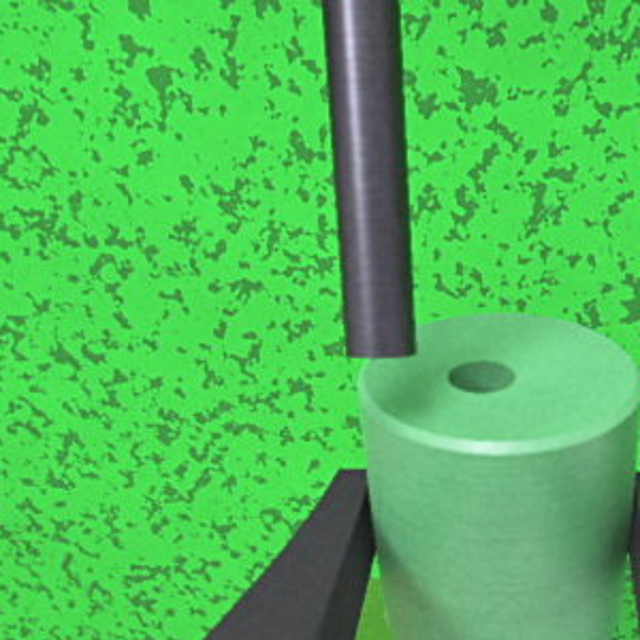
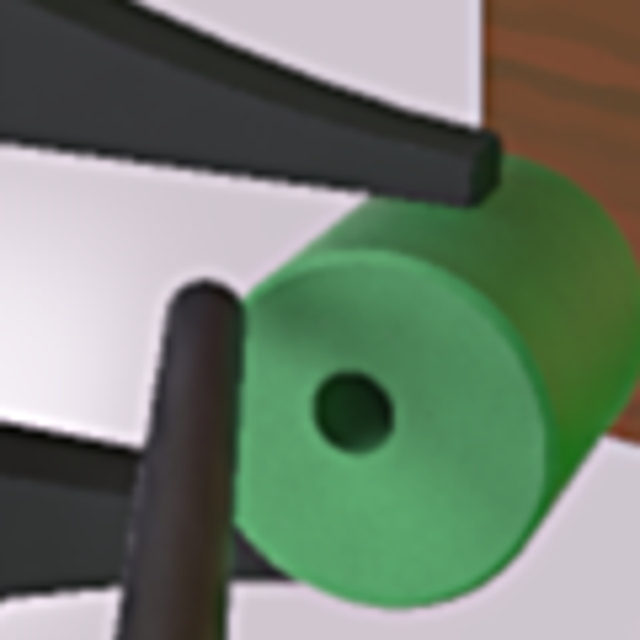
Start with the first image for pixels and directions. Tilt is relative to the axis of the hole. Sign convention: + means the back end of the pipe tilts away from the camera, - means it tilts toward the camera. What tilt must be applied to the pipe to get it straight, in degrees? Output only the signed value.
-20.6
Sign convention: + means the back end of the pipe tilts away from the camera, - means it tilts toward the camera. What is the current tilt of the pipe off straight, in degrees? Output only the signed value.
+20.6
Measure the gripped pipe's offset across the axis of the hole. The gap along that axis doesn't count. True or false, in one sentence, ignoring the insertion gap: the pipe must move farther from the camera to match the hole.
True, it must move farther from the camera.
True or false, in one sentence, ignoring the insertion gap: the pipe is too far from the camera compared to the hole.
False, it is not too far from the camera.
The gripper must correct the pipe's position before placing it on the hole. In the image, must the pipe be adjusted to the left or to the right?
To the right
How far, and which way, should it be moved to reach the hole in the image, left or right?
12.2 mm right
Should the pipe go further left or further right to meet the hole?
right
